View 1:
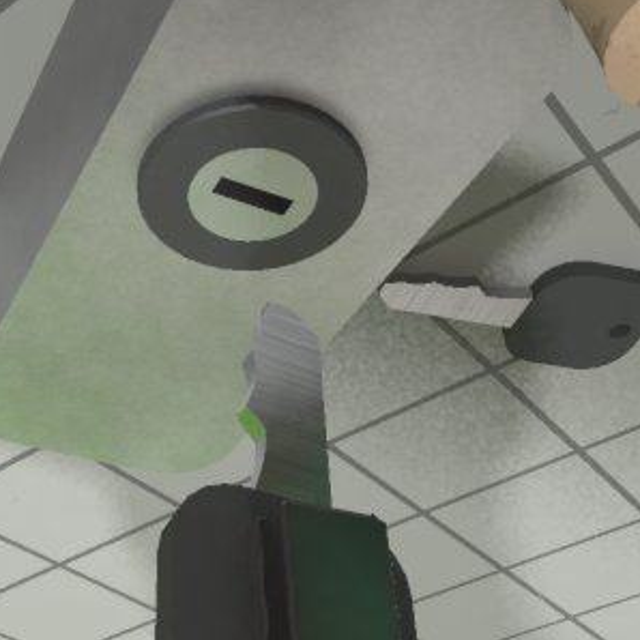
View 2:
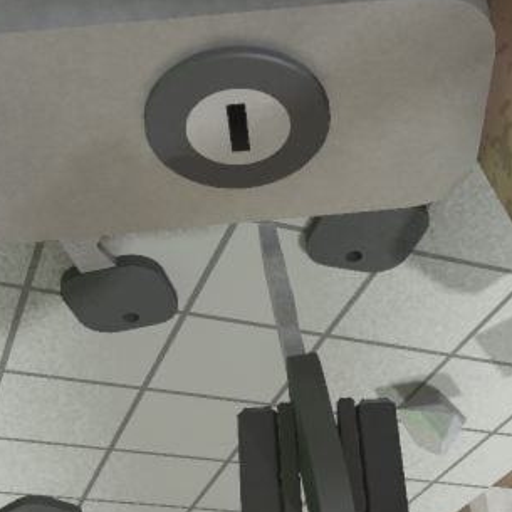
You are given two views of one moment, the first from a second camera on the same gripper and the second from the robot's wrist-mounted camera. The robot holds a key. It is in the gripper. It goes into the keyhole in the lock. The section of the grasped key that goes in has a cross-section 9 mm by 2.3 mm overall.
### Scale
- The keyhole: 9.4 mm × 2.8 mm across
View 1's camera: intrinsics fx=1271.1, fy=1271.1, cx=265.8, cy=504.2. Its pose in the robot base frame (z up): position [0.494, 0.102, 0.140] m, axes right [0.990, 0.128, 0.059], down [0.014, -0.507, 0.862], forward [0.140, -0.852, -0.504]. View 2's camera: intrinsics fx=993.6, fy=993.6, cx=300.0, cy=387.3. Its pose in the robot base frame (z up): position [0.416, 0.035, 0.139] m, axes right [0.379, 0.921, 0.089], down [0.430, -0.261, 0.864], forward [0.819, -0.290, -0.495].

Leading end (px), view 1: (275, 311)
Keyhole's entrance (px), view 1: (253, 196)
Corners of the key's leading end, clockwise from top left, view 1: (269, 300), (291, 308), (281, 322), (259, 314)
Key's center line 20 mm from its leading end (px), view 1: (282, 457)
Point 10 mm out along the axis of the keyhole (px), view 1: (257, 262)
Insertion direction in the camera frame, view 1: [-0.06, -0.86, 0.50]
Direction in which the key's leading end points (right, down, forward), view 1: [-0.03, -0.79, 0.61]
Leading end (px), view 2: (266, 230)
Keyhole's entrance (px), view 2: (238, 128)
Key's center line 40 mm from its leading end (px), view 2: (324, 489)
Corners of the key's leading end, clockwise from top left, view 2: (257, 225), (274, 222), (275, 236), (258, 238)
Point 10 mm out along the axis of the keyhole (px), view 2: (242, 181)
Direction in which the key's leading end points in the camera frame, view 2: [-0.18, -0.81, 0.56]
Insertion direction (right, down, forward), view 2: [-0.09, -0.86, 0.50]
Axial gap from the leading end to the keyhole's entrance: 18.9 mm
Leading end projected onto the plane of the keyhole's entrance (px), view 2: (257, 127)
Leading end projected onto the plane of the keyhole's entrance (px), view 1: (264, 181)
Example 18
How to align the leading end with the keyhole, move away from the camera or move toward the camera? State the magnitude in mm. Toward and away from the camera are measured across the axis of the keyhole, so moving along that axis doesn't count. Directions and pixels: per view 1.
Away, 2.2 mm
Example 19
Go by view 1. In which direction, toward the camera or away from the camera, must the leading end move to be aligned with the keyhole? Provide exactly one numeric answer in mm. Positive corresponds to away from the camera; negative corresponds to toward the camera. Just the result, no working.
+2.2
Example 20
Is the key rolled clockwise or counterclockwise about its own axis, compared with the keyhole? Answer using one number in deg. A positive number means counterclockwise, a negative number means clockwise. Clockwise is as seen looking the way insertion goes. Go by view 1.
0
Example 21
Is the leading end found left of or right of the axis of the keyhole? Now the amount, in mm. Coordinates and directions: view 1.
Right, 1.5 mm
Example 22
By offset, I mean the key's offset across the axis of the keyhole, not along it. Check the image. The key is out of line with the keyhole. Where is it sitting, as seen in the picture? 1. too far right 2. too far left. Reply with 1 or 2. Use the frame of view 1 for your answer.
1
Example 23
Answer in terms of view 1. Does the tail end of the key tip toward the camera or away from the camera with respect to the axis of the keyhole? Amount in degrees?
Toward, 7°
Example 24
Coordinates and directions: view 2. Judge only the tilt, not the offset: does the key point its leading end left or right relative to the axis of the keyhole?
Left
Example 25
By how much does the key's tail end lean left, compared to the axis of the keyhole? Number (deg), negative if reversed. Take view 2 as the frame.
-5
